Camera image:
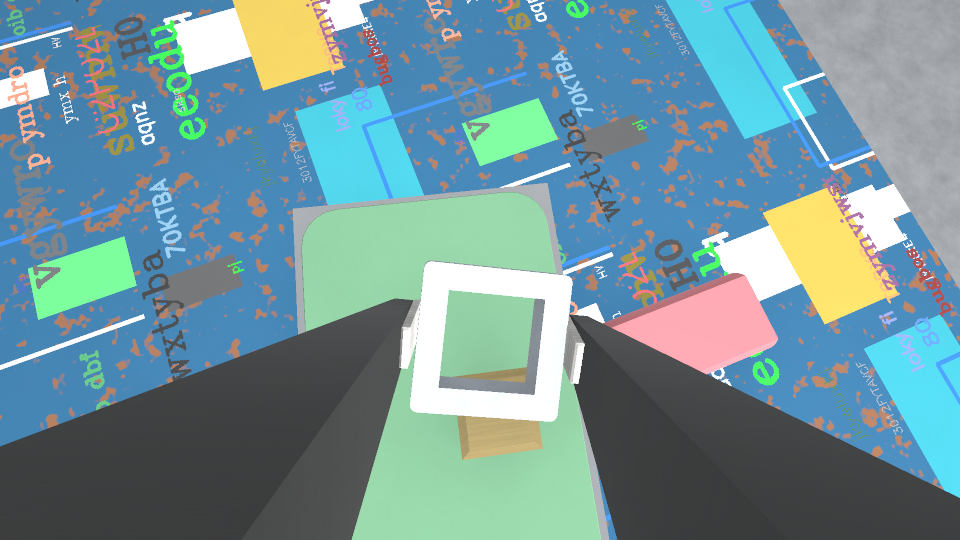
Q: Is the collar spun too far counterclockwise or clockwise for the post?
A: Clockwise
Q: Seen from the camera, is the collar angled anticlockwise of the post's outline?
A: No
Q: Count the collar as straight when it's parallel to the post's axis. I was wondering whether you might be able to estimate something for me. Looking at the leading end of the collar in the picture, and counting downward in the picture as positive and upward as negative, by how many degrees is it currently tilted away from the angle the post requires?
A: -17°
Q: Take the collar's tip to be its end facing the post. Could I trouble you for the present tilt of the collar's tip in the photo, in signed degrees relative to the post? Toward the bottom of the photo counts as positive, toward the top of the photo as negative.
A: -17°
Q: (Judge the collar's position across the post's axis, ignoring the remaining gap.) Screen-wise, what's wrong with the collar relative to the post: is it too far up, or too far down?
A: It's too far up on the screen.
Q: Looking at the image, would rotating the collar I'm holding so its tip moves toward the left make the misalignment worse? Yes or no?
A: Yes
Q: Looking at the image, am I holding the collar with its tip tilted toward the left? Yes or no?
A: Yes
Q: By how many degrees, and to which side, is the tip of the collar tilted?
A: 4° to the left
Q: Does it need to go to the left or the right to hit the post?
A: right
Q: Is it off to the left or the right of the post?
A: left
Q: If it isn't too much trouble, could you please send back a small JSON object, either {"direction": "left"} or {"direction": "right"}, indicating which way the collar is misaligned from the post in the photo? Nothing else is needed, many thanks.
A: {"direction": "left"}
